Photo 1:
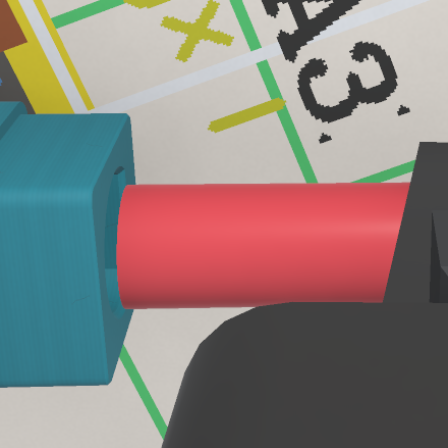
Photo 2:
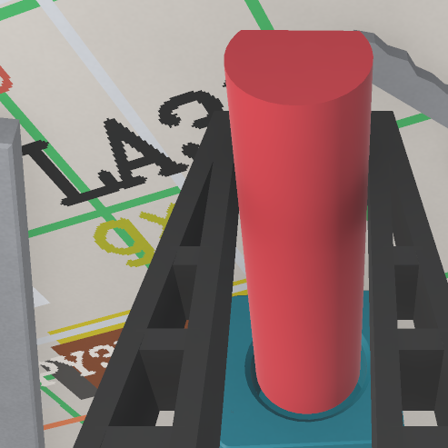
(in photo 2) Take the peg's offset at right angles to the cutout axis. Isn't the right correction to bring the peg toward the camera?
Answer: No
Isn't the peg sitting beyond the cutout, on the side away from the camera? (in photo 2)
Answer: No
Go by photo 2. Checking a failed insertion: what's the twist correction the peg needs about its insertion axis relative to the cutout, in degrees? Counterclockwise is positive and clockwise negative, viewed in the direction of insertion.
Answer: 3°
